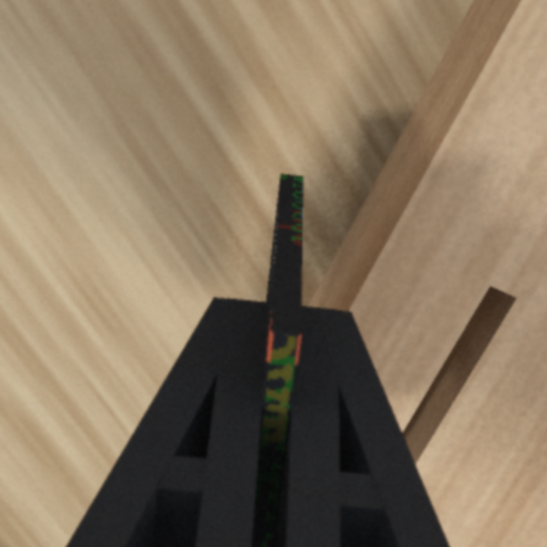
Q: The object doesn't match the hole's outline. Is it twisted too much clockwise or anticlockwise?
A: anticlockwise
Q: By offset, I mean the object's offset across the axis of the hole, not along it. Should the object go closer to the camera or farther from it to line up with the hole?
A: Farther
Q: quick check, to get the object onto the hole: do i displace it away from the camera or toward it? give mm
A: away from the camera, 14.3 mm
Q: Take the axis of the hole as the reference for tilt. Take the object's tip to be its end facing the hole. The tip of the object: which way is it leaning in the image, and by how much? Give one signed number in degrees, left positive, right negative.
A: -3°
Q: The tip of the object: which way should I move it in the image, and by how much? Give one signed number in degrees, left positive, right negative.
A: 3°
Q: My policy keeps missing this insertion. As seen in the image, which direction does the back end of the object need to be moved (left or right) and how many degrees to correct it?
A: Right, 3 degrees
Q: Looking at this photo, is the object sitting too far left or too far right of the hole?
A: It's sitting too far left.
